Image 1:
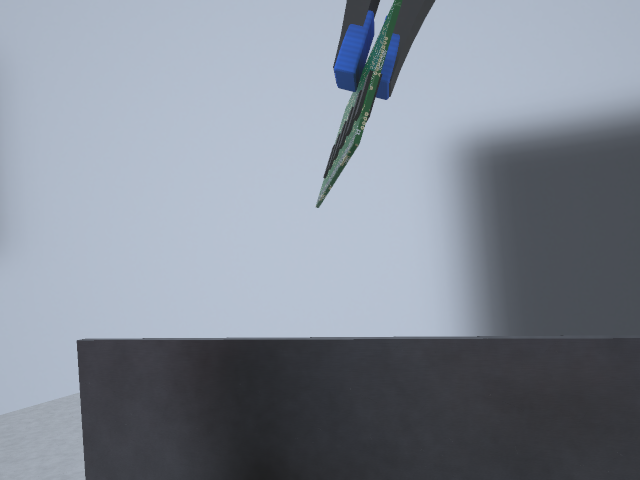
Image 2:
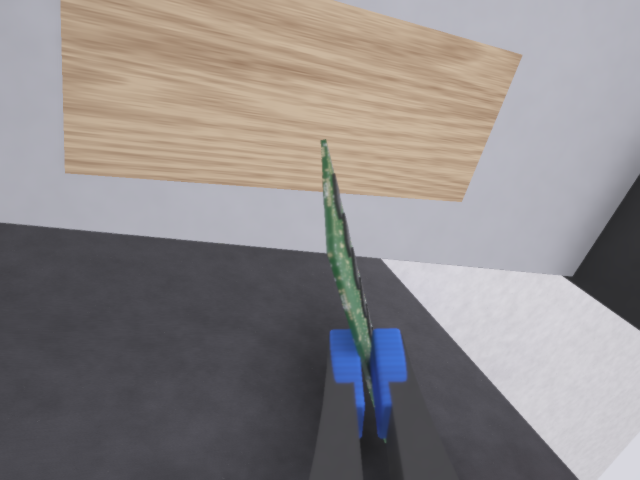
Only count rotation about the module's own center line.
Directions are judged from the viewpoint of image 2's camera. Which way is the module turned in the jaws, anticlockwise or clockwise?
anticlockwise
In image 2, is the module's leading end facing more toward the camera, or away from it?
away
